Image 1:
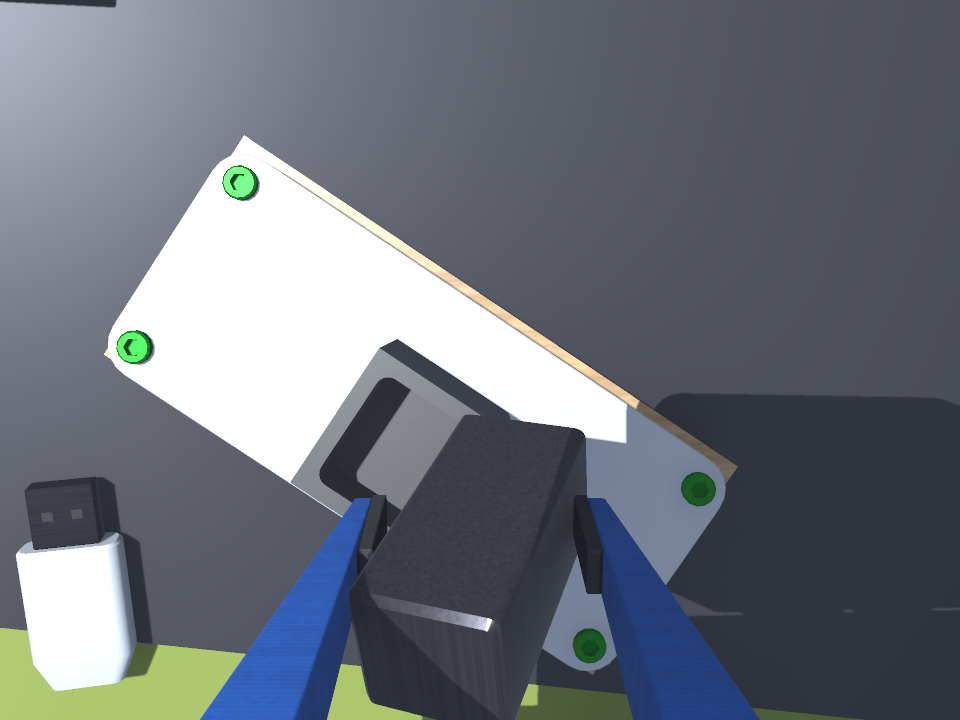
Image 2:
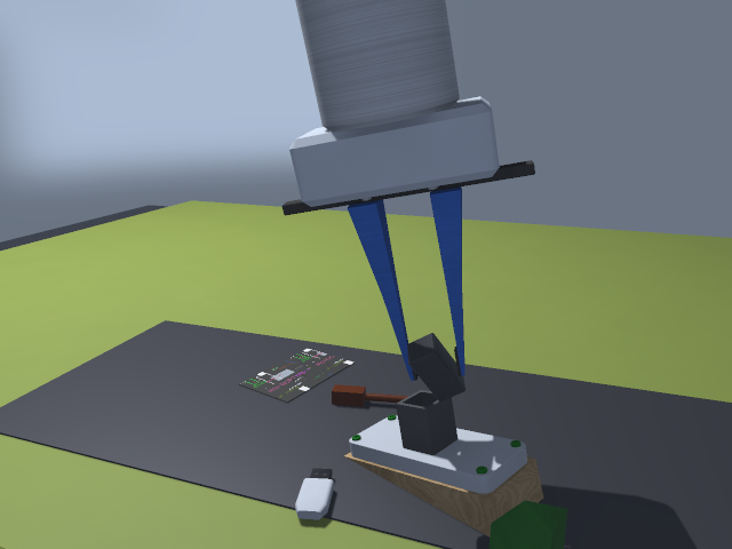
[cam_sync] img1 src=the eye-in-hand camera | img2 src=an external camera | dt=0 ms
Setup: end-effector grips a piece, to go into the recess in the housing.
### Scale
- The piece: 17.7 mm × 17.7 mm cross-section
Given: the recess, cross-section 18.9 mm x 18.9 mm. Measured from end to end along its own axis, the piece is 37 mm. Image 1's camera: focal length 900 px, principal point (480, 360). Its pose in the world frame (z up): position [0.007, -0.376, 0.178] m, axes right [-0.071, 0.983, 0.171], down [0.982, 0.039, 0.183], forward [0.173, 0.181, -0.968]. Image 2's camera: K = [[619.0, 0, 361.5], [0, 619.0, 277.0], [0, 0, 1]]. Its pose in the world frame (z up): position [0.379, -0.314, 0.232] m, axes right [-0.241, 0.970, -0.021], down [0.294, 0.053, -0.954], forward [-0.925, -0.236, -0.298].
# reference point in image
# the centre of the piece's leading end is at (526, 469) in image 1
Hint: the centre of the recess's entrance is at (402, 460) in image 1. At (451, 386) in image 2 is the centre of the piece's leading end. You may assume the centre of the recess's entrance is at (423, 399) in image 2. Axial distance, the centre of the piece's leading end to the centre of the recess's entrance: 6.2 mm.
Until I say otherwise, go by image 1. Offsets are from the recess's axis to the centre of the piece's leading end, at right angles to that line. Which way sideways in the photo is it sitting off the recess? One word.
right
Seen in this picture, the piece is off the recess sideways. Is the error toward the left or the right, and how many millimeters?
Toward the right, 18 mm
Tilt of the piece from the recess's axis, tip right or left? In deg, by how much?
right, 20 degrees
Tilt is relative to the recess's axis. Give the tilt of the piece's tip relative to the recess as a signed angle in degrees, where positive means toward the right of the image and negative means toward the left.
+20°
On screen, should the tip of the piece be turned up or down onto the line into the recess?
down
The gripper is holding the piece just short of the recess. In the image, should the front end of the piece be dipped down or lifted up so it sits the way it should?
down
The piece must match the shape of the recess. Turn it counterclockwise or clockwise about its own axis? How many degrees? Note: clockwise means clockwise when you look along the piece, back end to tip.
clockwise, 34 degrees
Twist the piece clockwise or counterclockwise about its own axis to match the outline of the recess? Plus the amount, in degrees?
clockwise, 34 degrees
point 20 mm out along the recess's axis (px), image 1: (388, 489)
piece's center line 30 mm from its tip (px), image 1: (448, 625)
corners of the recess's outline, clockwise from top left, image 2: (401, 402), (421, 391), (445, 395), (425, 407)
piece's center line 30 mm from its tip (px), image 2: (426, 355)
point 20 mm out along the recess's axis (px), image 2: (418, 367)
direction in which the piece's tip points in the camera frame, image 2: [0.55, 0.69, 0.47]
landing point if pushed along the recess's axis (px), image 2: (453, 396)
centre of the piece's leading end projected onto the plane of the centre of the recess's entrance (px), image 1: (524, 461)
